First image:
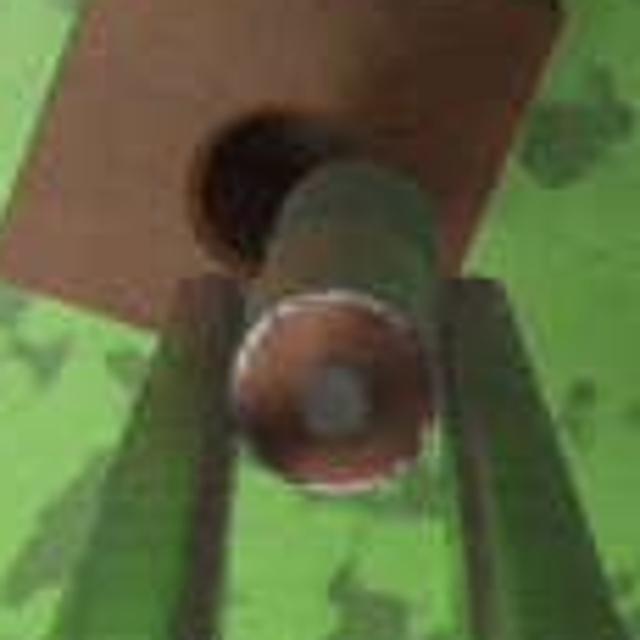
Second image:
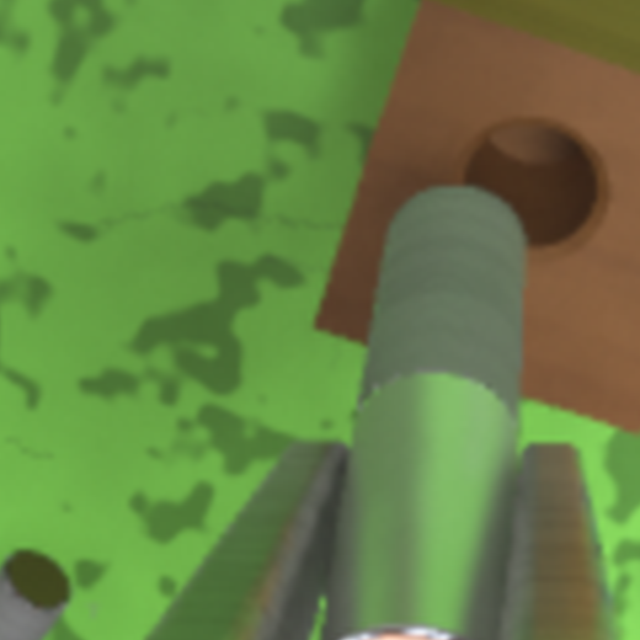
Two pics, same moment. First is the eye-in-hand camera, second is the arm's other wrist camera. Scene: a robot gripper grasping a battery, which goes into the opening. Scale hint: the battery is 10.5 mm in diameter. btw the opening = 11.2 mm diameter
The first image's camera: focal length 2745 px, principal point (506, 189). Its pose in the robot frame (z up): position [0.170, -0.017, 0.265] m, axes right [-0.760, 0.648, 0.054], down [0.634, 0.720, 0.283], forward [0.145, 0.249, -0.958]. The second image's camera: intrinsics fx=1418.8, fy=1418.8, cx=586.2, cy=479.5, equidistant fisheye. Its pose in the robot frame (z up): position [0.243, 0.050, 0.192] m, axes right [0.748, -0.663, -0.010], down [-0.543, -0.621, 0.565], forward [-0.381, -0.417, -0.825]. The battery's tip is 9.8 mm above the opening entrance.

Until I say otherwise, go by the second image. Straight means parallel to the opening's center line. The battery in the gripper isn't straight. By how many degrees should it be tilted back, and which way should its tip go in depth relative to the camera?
7°, tip away from the camera
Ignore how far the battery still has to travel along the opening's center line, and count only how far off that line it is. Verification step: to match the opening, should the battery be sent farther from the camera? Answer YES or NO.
NO
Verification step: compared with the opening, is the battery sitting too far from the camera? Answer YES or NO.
YES
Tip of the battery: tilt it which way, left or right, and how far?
3° to the right
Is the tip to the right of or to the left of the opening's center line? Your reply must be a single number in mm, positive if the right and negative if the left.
-5.0
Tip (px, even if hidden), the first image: (356, 237)
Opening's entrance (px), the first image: (281, 194)
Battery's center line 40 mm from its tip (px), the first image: (337, 375)
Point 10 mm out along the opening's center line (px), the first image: (277, 238)
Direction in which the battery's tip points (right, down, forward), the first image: [-0.03, -0.16, 0.99]
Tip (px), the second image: (456, 242)
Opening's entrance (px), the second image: (529, 192)
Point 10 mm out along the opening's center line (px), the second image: (523, 243)
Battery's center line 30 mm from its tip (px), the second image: (428, 514)
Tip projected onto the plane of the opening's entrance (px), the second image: (467, 192)
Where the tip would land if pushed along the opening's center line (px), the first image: (356, 194)
